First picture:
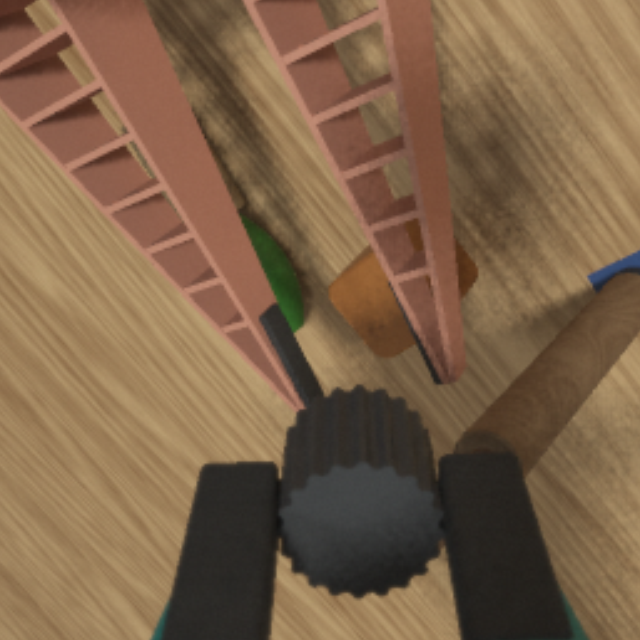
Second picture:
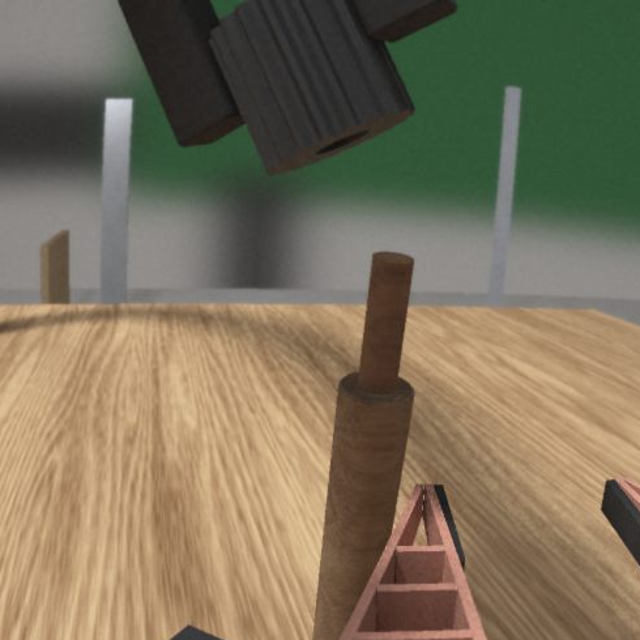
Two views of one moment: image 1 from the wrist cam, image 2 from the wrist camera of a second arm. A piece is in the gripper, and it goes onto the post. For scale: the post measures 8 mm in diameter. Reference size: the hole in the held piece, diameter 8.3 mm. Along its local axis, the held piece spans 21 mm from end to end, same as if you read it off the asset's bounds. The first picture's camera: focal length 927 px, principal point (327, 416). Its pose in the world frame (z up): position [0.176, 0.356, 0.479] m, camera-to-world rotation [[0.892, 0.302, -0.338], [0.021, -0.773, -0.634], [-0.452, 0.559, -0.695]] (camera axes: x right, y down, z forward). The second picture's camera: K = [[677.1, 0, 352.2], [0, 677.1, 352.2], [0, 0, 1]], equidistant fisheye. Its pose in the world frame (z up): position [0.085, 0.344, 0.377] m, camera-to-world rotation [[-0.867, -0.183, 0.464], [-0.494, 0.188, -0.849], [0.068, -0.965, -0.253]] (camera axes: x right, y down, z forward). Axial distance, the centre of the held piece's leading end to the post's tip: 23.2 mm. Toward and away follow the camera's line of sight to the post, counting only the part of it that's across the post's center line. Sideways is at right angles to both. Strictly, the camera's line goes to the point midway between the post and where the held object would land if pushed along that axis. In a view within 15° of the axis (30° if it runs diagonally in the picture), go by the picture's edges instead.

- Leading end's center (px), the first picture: (357, 449)
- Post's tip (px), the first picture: (426, 533)
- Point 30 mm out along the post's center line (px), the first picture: (342, 630)
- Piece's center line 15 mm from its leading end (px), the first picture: (359, 506)
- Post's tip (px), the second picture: (393, 257)
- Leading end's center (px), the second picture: (342, 142)
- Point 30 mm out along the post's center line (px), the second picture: (412, 98)
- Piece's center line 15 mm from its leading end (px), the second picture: (299, 49)
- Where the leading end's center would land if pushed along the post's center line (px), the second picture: (326, 299)
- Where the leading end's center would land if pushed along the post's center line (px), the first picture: (427, 386)
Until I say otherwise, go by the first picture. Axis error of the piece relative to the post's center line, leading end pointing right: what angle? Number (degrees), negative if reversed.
-25.6
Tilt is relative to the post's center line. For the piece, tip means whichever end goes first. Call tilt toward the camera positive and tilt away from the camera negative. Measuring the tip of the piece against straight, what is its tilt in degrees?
-19.8°
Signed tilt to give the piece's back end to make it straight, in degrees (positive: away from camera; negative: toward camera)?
+19.8°
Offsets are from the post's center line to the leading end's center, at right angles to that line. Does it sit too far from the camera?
No.
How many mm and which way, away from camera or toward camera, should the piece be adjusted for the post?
25.3 mm away from the camera.
